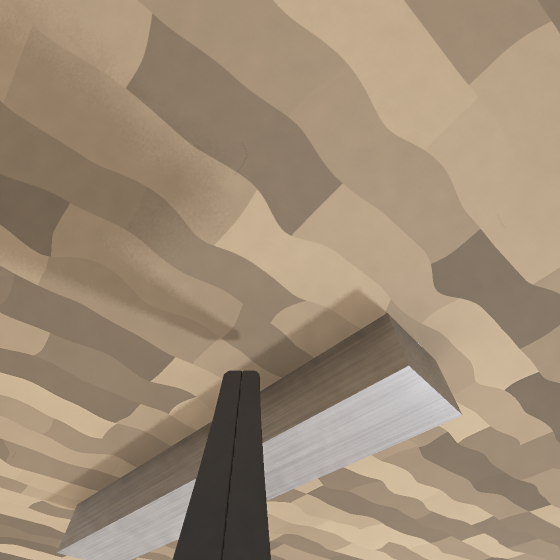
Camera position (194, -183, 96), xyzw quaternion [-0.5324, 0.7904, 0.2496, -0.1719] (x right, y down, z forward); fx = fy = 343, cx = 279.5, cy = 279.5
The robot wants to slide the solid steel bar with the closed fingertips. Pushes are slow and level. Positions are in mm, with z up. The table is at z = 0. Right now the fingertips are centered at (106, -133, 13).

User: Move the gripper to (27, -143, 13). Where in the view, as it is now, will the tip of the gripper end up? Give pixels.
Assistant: (332, 467)

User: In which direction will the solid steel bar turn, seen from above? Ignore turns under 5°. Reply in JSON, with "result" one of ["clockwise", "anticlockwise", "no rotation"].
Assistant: {"result": "clockwise"}

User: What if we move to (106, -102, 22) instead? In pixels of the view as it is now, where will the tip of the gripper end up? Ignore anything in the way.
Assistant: (164, 413)
